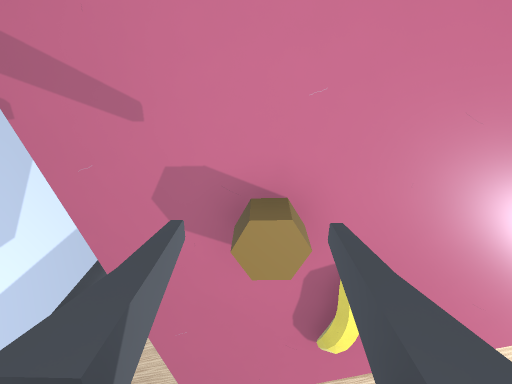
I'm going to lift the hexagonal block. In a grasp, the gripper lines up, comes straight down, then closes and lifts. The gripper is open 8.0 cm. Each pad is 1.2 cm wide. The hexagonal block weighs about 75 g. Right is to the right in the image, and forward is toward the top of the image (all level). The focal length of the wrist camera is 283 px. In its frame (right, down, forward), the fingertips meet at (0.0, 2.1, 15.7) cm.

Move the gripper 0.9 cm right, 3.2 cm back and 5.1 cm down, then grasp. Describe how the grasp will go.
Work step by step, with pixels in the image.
Open fingertips: (217, 232) and (322, 234)
Their height above the table: 2.0 cm
Way in: clear.
The fingers overlap it by 1.7 cm from their tips.
Width at the pads: 5.8 cm
Once gripped, the pads press on it head-on.
Weight: about 75 g
Center of mass: (270, 237), 0.5 cm horizontally from the middle of where it's gripped
The pads can hold that.
Answer: It's held firmly, and lifts cleanly.

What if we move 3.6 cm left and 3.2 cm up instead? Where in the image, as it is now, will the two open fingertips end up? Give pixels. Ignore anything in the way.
(88, 264) and (265, 268)
